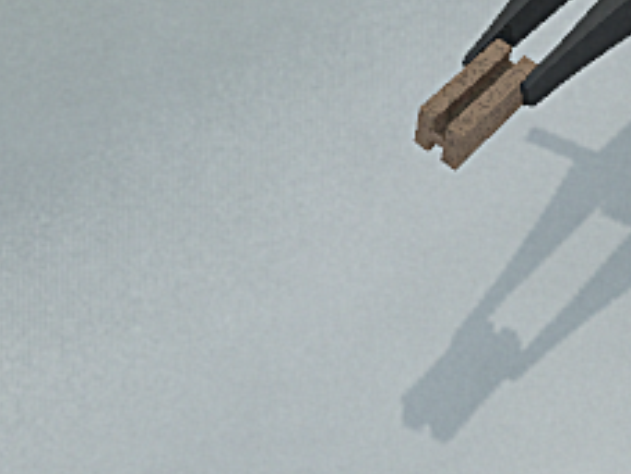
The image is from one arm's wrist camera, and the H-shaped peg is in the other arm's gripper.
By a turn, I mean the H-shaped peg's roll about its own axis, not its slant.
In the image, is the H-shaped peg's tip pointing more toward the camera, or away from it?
toward
